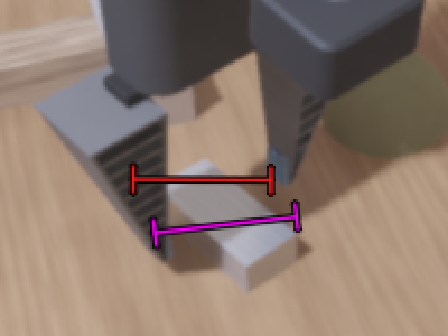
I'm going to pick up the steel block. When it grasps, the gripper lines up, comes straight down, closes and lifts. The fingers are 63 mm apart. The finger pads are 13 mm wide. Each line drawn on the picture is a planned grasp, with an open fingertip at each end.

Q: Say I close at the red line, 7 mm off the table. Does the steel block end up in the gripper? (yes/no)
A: no
